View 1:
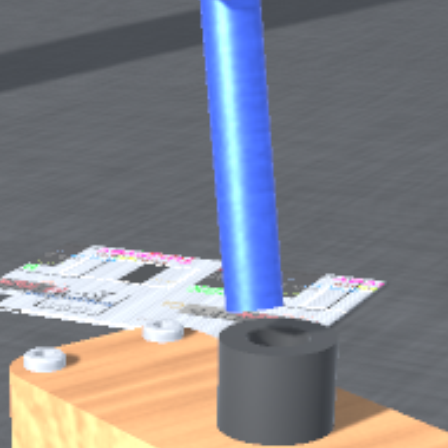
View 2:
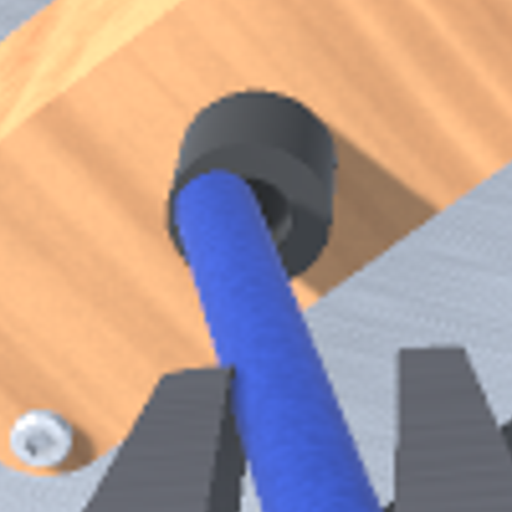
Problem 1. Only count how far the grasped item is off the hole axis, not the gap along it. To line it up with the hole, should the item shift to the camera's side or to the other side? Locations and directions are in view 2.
the other side

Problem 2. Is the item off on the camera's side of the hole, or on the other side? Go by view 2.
the camera's side

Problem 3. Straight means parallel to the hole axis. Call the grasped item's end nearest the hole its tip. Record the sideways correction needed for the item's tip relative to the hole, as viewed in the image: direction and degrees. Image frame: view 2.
Right, 11°

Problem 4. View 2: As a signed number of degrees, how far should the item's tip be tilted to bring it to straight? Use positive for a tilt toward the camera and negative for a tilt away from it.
+9°

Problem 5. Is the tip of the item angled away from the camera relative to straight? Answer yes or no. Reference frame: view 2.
yes

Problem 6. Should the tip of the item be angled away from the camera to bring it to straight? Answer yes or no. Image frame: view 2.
no

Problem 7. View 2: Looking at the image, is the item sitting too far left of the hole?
Yes

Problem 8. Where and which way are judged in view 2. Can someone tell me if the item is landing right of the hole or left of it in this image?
It's landing left of it.

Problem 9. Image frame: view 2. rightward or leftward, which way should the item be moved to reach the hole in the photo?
rightward
